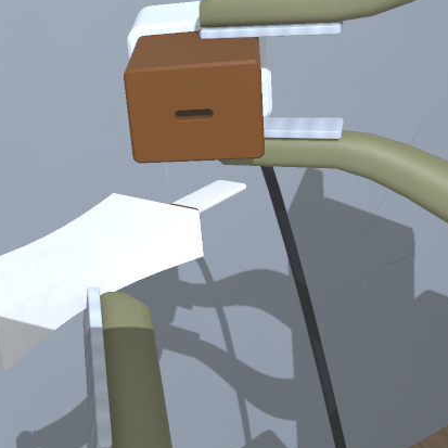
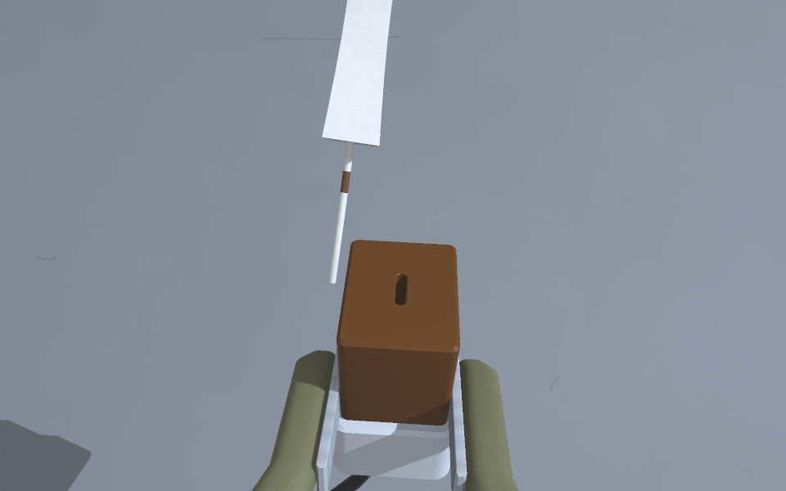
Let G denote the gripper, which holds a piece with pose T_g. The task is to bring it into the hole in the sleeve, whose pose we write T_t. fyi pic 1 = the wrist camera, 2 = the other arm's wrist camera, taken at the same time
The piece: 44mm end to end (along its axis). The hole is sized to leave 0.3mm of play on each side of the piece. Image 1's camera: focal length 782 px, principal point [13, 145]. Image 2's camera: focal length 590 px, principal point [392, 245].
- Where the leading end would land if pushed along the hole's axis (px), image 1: [232, 164]
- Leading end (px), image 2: [332, 279]
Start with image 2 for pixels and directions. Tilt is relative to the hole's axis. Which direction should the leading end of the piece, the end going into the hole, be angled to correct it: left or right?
right
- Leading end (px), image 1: [232, 184]
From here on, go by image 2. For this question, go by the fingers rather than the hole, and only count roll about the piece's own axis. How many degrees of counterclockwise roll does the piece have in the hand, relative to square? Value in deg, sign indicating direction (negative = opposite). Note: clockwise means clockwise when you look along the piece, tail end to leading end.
18
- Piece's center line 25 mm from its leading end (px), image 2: [363, 47]
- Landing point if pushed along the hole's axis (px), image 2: [334, 314]
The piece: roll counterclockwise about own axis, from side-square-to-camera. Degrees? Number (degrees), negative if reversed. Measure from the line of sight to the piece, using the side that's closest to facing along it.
0
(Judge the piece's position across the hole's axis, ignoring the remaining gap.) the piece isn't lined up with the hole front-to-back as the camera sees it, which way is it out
forward, toward the camera
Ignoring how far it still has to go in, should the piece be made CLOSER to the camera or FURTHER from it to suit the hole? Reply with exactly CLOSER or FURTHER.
FURTHER
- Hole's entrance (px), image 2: [401, 288]
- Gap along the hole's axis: 5.9 mm
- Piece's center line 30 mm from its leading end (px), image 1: [66, 269]
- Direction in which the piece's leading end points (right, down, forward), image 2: [-0.15, 0.98, 0.15]
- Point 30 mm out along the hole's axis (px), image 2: [413, 58]
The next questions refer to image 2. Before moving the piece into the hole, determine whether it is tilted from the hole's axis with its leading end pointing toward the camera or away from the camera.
Toward
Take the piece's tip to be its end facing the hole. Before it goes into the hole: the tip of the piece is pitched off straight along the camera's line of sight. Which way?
Toward the lens
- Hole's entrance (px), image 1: [193, 114]
